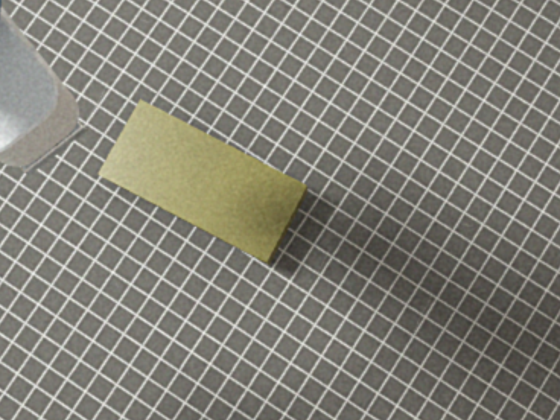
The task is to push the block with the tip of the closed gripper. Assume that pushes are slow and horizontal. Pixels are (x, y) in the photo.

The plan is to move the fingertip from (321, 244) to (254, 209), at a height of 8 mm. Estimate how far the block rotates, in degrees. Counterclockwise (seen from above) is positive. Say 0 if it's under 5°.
0
